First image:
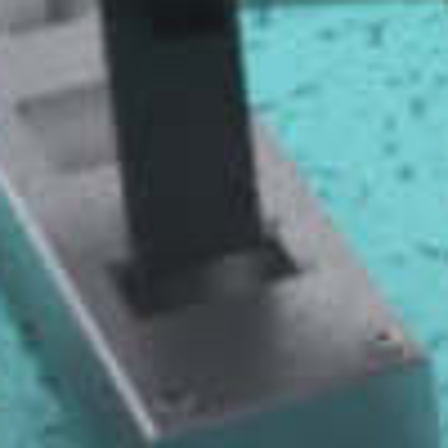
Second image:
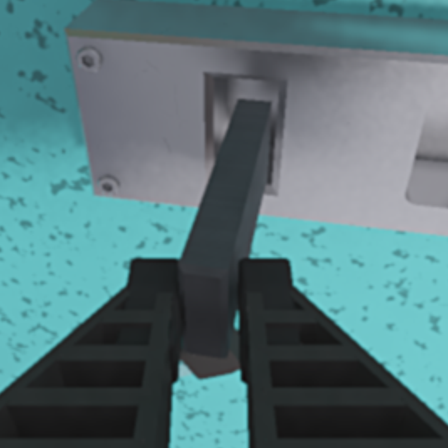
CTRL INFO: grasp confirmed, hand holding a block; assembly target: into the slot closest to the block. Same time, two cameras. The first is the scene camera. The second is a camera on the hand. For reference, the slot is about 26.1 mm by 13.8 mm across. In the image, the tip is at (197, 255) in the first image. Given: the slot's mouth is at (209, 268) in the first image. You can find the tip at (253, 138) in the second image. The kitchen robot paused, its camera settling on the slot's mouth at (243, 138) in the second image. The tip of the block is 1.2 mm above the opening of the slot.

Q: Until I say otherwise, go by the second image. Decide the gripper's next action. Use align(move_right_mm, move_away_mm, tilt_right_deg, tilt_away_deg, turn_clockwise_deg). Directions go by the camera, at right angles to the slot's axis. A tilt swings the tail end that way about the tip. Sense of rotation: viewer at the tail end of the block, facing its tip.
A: align(-2.2, 1.3, 1, 0, 0)
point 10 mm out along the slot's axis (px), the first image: (202, 212)
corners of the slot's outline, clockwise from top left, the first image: (113, 268), (275, 224), (305, 267), (140, 313)
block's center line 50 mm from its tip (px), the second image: (205, 311)
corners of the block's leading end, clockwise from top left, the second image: (243, 100), (268, 103), (263, 173), (240, 170)
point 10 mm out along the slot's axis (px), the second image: (236, 162)
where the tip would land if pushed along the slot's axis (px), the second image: (254, 135)
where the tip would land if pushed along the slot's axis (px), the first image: (198, 262)
